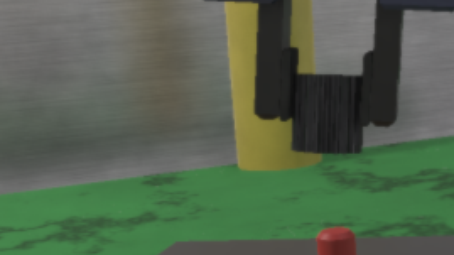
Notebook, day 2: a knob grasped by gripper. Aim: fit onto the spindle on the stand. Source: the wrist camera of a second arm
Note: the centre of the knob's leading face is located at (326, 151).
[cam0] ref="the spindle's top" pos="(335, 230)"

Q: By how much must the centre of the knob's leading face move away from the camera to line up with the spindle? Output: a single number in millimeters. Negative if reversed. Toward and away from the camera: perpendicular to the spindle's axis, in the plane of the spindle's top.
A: -3
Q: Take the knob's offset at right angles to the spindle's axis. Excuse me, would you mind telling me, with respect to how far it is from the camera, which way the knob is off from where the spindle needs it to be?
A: Too far from the camera
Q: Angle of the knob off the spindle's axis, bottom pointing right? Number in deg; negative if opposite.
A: -5.9
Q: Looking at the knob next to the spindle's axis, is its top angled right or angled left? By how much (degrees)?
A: right, 5.9°
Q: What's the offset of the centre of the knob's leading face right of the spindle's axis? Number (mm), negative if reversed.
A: -1
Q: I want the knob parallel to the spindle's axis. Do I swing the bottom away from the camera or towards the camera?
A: away
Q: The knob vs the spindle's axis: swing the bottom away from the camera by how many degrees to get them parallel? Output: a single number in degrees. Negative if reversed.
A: +4.1
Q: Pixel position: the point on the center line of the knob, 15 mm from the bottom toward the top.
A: (328, 79)
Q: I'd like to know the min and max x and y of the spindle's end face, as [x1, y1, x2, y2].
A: [321, 227, 349, 234]
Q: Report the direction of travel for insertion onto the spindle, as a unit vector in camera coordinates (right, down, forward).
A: [0.08, 0.98, 0.16]
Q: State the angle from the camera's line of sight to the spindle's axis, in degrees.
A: 76.8°
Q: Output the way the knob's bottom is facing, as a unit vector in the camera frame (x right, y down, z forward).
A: [-0.03, 1.00, 0.09]
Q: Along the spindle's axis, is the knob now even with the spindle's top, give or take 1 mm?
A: no
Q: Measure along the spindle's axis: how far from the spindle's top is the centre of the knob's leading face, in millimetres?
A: 16 mm
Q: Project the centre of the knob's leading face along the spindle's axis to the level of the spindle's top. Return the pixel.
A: (332, 227)
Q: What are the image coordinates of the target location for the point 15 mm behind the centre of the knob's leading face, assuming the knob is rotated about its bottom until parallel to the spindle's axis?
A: (321, 79)
